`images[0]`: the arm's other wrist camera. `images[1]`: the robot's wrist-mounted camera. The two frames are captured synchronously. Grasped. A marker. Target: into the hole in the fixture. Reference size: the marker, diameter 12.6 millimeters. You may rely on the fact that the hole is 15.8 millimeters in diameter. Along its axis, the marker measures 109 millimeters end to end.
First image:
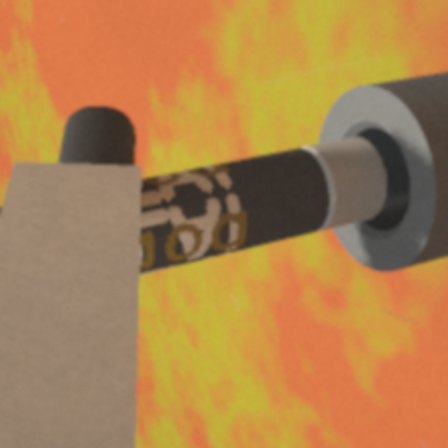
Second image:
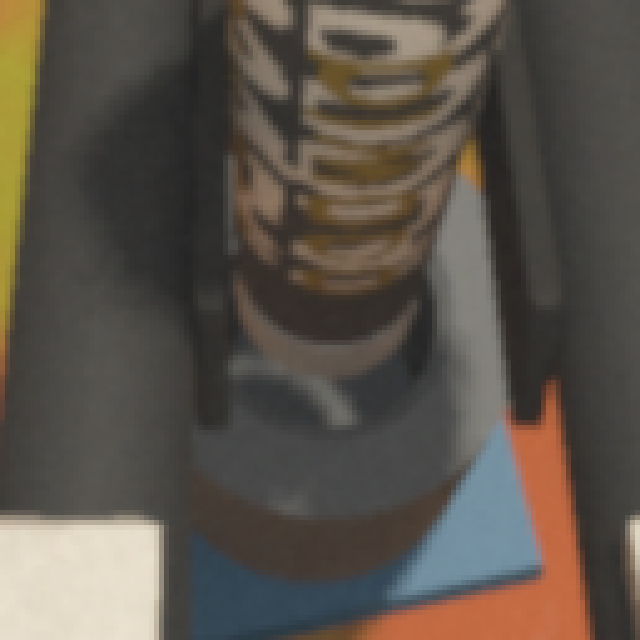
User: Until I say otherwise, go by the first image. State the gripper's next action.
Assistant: It's lined up and straight, so push it straight in.
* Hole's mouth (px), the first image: [370, 181]
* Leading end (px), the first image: [364, 177]
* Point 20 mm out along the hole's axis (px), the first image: [256, 206]
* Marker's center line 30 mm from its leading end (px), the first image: [188, 216]
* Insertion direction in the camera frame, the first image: [0.90, -0.24, 0.36]
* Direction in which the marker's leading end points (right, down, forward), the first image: [0.90, -0.24, 0.36]
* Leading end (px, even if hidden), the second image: [325, 291]
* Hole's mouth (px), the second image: [326, 309]
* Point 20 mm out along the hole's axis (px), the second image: [337, 228]
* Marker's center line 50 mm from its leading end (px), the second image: [362, 24]
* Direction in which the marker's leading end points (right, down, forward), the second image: [0.00, 0.41, 0.91]
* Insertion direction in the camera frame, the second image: [0.00, 0.42, 0.91]
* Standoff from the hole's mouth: 0.2 mm
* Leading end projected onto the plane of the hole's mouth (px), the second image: [325, 291]
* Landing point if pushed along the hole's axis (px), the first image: [365, 177]

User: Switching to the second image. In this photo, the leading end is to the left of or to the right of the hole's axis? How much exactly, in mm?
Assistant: 0.0 mm
